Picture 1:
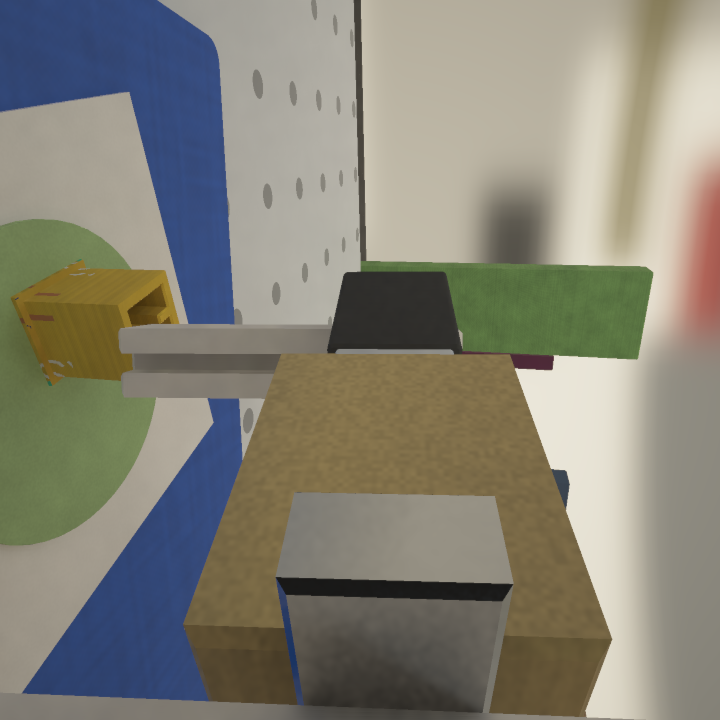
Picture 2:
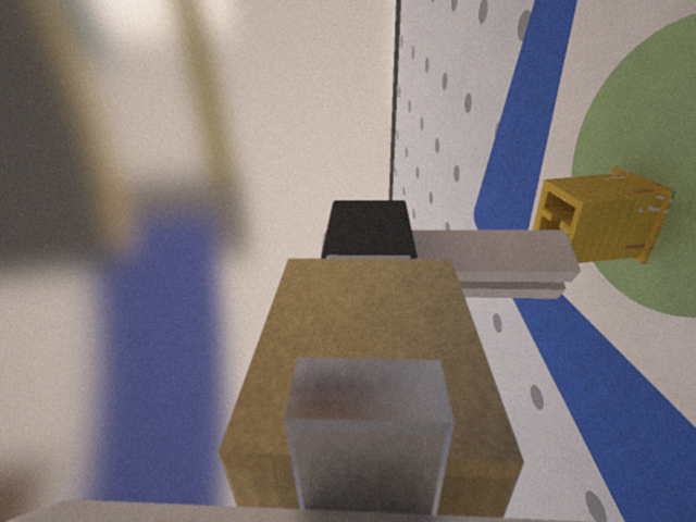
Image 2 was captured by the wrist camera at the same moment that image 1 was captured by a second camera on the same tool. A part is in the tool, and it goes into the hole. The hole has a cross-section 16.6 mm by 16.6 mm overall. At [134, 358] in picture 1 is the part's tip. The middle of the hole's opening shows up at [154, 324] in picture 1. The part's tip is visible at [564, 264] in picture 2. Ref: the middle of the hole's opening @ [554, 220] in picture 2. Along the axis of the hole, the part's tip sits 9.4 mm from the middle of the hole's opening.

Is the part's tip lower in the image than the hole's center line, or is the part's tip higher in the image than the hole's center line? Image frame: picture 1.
Lower

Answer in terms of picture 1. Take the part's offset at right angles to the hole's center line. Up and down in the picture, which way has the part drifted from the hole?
Down

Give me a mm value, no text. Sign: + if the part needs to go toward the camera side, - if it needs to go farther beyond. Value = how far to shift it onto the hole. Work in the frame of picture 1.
-21.4

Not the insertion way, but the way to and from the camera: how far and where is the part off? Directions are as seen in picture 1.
21.4 mm too close to the camera

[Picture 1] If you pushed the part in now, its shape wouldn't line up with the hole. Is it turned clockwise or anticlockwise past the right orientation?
It's turned clockwise past it.

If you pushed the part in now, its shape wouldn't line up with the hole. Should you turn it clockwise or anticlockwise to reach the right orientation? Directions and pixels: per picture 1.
Turn it anticlockwise.

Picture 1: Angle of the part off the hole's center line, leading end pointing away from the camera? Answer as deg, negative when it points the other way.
-8

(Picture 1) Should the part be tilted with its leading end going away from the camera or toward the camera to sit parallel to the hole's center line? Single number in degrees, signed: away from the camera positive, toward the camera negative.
8

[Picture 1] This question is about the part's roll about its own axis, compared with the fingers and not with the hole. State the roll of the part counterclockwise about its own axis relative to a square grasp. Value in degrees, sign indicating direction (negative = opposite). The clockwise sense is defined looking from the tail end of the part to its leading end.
-24

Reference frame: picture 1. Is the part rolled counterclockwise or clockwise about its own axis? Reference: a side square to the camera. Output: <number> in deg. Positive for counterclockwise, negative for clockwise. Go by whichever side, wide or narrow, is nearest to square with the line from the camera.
7
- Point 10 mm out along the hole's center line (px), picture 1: [187, 326]
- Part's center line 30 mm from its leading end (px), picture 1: [261, 359]
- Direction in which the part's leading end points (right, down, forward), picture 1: [-1.00, -0.01, 0.06]
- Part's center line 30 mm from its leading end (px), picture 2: [466, 264]
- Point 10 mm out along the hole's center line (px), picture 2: [527, 223]
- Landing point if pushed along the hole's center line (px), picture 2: [593, 261]
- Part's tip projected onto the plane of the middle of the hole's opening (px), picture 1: [99, 356]

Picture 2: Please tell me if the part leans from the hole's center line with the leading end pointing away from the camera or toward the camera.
Toward

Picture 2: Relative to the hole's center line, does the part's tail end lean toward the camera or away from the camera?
Away
